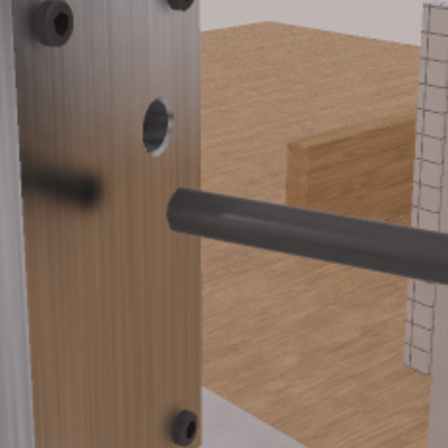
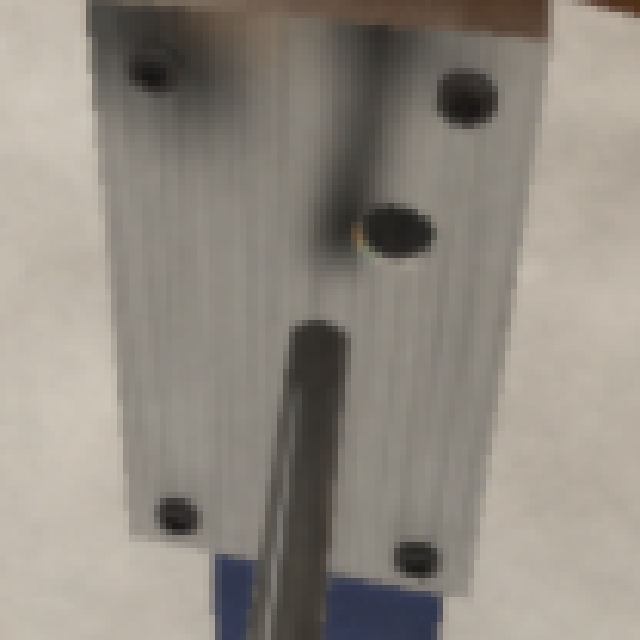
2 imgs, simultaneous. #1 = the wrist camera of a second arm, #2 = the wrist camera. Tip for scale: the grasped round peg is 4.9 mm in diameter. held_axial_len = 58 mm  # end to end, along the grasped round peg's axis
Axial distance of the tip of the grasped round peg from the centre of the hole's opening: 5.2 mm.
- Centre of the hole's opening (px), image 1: (158, 126)
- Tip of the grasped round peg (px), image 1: (175, 208)
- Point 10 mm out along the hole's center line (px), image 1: (237, 137)
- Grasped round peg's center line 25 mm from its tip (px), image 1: (404, 251)
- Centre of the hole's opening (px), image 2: (395, 236)
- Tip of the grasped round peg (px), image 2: (319, 337)
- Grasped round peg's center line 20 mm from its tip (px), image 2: (294, 551)
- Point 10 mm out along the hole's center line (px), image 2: (384, 325)
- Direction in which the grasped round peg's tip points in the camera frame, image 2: [0.19, -0.55, 0.81]
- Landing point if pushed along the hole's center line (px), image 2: (327, 293)
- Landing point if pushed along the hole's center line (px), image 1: (134, 201)
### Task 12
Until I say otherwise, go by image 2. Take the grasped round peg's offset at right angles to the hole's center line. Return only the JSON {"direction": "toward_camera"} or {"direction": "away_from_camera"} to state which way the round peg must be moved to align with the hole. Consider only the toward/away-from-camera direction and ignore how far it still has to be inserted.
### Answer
{"direction": "toward_camera"}
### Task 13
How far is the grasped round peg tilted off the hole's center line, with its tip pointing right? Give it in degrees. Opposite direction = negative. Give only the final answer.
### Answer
-2
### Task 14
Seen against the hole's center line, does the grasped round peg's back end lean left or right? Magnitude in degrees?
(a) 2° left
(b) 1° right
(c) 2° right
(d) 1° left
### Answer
c
